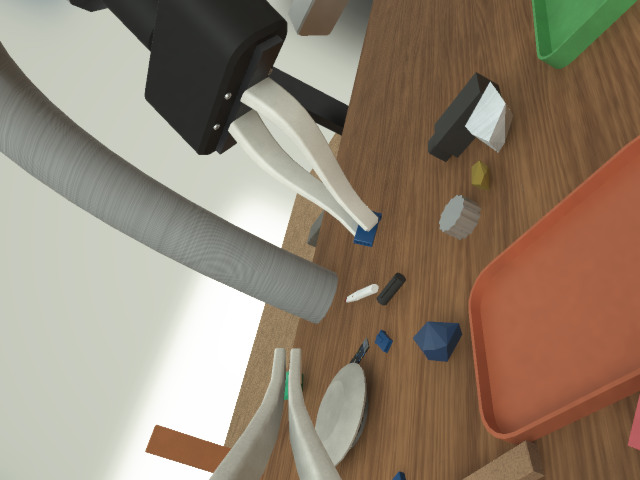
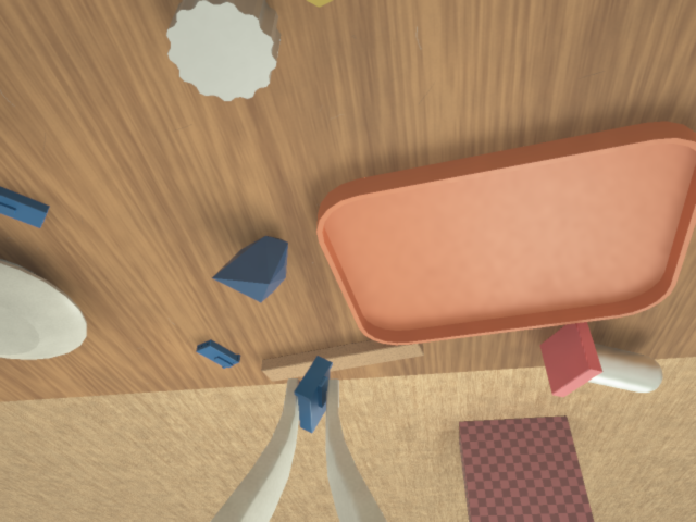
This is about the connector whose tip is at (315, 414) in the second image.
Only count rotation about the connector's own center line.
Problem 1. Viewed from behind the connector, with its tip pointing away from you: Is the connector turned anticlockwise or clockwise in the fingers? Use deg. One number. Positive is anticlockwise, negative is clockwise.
-26.7
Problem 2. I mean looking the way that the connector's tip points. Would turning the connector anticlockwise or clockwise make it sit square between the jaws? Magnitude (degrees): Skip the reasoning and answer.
26.7° anticlockwise
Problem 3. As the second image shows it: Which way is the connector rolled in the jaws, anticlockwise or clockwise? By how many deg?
26.7° clockwise
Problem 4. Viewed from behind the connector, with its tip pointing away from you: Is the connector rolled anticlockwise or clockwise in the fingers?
Clockwise
